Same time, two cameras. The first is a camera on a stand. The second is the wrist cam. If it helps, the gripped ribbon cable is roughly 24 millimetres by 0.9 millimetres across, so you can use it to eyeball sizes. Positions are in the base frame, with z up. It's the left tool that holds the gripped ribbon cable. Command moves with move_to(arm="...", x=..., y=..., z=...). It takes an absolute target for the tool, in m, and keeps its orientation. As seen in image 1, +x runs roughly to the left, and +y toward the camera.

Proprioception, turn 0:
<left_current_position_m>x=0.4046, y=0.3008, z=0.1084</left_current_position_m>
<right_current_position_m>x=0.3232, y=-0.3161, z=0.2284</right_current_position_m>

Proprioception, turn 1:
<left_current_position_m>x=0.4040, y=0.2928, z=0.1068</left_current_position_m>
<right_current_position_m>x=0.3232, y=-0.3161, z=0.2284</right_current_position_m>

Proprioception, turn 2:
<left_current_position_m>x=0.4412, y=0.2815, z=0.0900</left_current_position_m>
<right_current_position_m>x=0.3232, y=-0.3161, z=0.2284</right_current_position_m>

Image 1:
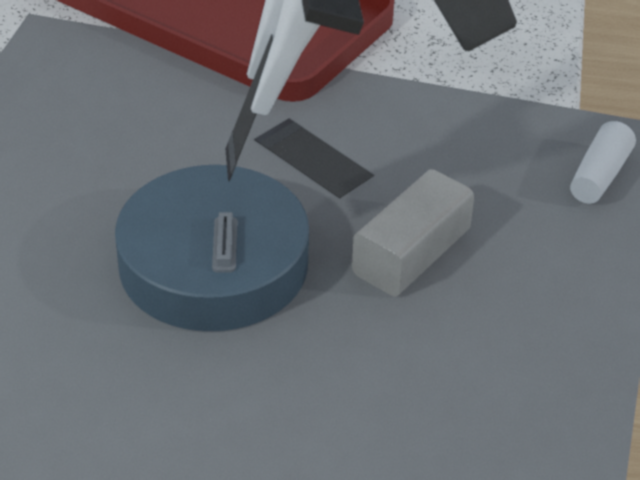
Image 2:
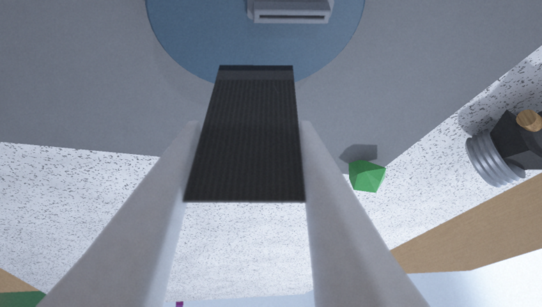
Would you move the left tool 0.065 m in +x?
move_to(arm="left", x=0.5062, y=0.2815, z=0.0900)
